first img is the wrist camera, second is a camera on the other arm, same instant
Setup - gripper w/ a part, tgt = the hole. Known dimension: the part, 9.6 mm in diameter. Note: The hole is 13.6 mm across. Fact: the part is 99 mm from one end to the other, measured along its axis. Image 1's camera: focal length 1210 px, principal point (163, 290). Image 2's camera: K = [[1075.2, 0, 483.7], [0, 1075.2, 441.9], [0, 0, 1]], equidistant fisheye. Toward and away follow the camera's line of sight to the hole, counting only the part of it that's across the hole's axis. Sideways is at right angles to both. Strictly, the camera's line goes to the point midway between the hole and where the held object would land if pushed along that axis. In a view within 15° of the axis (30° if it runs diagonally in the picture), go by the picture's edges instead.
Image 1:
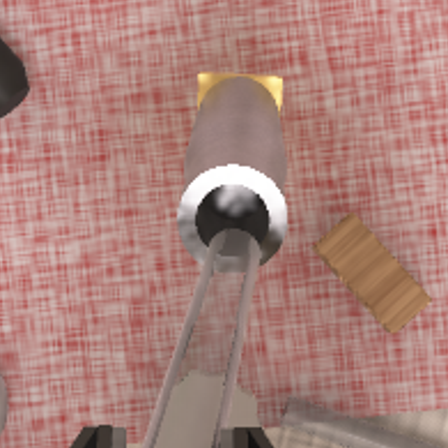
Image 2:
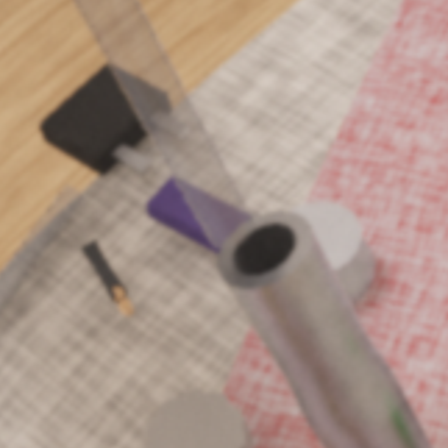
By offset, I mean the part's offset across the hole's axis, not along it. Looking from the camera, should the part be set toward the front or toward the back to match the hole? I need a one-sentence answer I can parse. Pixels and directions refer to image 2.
It should be set toward the front.
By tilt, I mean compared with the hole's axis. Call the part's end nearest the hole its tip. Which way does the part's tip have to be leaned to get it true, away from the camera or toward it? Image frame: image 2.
Away
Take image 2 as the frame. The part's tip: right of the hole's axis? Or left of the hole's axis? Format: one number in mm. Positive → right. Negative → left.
-3.4
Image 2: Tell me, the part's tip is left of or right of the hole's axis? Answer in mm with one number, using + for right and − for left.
-3.4
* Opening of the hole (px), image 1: (232, 220)
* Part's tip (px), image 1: (233, 254)
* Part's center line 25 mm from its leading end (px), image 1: (221, 302)
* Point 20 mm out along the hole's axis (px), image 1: (230, 247)
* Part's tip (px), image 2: (233, 230)
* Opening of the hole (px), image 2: (264, 248)
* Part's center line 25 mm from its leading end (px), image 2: (177, 131)
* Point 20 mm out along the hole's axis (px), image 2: (223, 177)
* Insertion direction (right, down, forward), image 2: [0.23, 0.52, 0.82]
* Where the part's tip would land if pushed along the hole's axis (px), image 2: (242, 246)
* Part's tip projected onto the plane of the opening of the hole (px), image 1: (234, 247)
